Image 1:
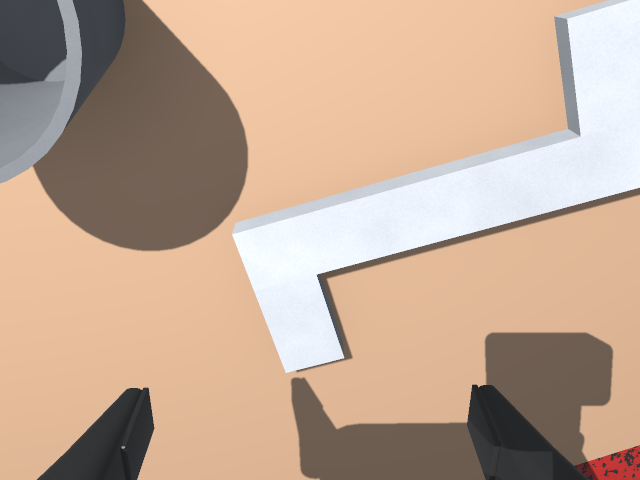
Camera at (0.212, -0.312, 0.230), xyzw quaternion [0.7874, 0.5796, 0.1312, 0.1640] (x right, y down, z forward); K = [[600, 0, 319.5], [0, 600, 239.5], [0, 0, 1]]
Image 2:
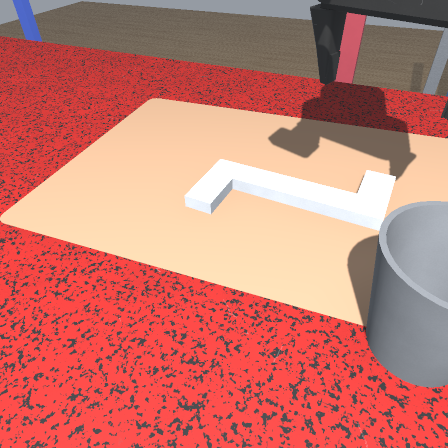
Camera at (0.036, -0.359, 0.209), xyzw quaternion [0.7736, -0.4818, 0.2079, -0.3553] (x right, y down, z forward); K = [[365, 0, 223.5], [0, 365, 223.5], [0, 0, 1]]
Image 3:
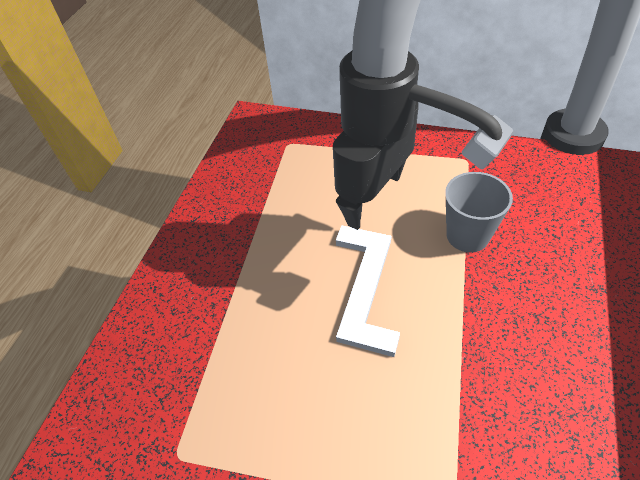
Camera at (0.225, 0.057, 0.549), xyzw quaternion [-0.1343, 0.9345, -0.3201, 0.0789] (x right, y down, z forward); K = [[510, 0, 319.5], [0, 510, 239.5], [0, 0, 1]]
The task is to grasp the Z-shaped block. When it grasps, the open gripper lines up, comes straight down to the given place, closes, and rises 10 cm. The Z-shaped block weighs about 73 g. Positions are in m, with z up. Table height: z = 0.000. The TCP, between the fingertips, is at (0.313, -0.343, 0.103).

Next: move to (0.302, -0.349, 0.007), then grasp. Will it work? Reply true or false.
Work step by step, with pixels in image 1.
Open fingertips: (183, 231) and (391, 230)
Their height above the table: 0.007 m
Way in: a finger hits the Z-shaped block at (397, 220).
Answer: false
